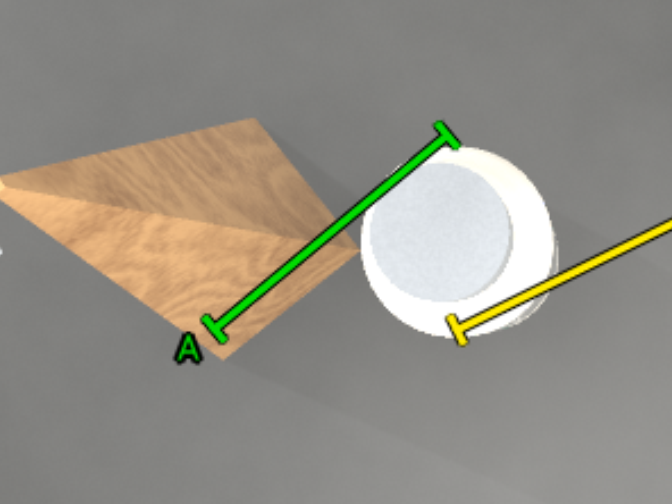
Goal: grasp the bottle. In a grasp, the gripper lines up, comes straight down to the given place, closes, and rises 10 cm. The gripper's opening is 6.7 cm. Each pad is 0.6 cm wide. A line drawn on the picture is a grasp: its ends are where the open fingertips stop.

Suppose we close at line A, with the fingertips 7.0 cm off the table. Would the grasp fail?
Yes
